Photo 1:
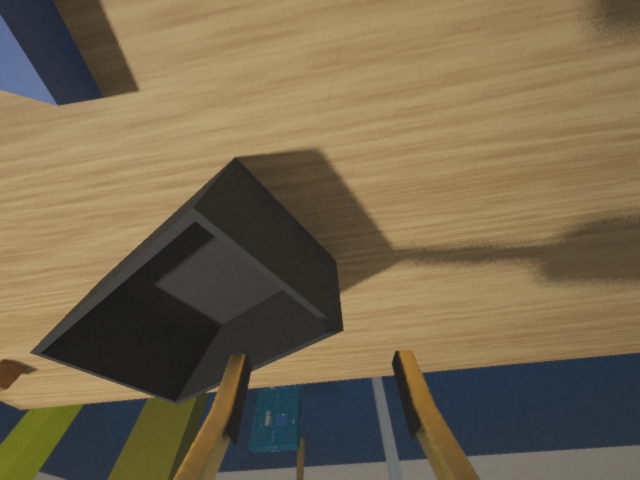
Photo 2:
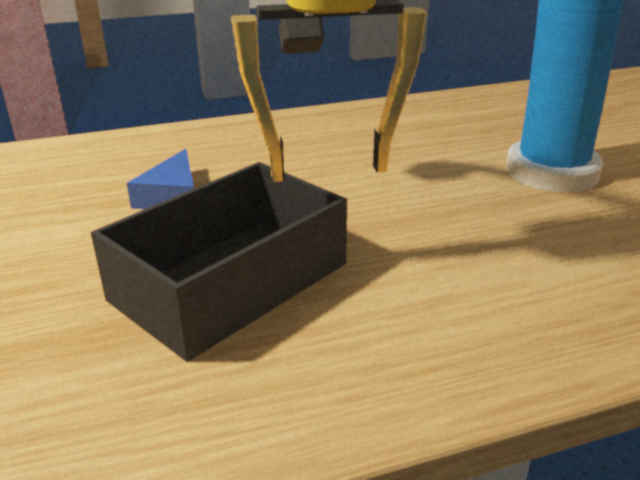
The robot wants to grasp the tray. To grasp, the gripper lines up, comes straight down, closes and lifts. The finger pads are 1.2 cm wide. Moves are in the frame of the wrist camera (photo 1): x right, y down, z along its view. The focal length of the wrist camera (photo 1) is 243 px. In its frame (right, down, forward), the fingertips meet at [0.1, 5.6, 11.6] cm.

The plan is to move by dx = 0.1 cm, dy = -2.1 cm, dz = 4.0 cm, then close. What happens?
It's held firmly, and lifts cleanly.
